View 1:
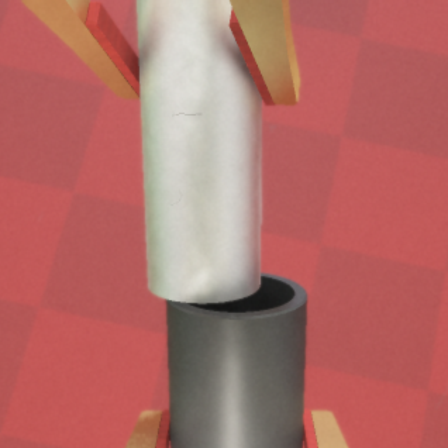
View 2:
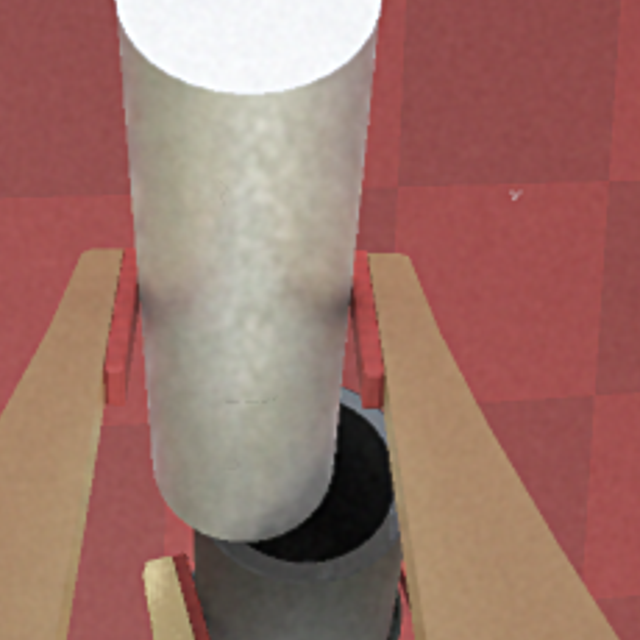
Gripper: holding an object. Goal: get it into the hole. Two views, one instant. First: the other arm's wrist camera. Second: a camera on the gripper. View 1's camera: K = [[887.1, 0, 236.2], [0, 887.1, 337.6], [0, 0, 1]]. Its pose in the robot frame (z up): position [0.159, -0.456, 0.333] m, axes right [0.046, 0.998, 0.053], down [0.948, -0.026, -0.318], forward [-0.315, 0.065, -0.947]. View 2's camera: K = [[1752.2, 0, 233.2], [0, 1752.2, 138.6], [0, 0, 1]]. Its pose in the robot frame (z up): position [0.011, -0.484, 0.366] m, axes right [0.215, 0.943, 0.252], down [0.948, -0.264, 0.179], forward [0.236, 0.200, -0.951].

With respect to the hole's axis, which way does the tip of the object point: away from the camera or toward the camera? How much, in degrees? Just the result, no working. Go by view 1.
0 degrees
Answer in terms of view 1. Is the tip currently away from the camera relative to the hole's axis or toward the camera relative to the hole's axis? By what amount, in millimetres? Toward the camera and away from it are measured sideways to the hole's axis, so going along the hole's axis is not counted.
Away, 4.3 mm
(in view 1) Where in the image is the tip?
[204, 284]
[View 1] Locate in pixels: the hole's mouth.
[236, 292]
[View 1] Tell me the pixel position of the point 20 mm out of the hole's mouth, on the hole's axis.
[236, 185]
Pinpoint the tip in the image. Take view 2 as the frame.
[242, 457]
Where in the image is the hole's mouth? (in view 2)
[303, 476]
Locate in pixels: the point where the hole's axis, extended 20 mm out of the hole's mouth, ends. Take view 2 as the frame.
[309, 393]
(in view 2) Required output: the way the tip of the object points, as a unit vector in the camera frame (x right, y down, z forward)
[0.00, 0.60, 0.80]
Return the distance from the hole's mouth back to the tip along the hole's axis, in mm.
0.2 mm
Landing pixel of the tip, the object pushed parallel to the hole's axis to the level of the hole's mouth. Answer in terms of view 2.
[242, 457]
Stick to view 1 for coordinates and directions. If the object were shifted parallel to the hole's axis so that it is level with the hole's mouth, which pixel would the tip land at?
[204, 284]
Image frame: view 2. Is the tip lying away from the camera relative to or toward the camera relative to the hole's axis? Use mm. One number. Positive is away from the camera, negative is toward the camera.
2.0
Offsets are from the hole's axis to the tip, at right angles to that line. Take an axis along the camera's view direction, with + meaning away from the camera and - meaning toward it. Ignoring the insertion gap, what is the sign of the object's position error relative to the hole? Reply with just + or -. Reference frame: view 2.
+
